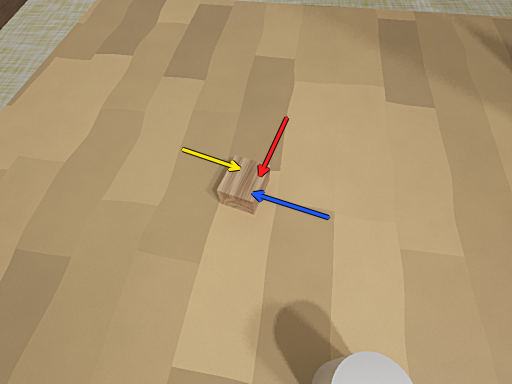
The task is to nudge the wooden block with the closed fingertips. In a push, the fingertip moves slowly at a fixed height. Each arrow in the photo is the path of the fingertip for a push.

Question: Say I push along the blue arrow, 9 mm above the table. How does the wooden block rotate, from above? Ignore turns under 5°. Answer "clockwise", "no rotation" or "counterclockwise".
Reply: clockwise
